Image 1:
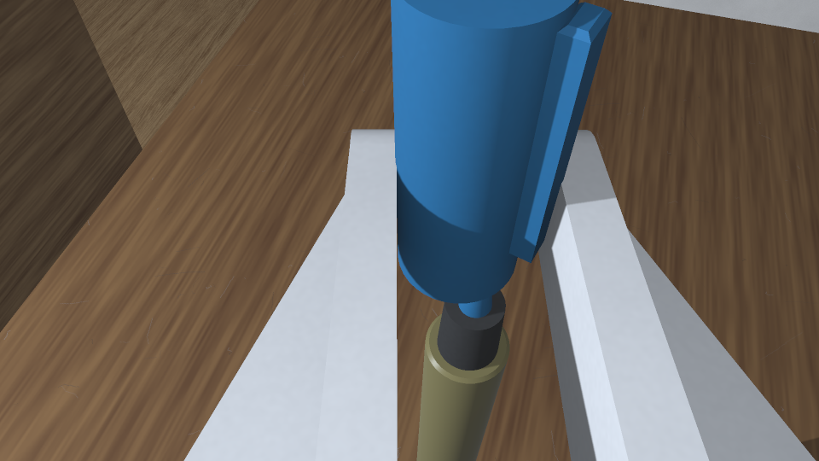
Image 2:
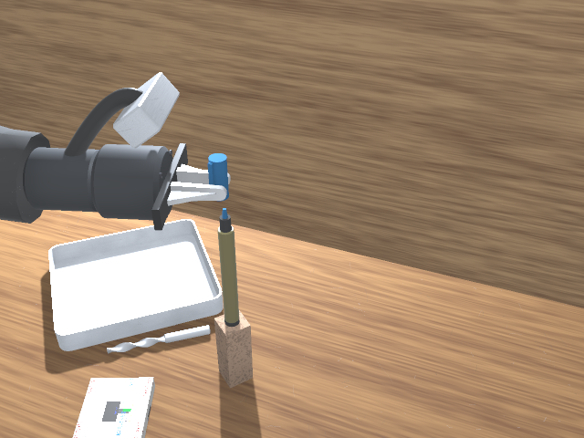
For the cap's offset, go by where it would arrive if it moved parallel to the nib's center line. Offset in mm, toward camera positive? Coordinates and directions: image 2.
-5 mm
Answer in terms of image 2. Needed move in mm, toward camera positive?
5 mm
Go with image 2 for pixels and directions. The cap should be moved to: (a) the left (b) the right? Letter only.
b
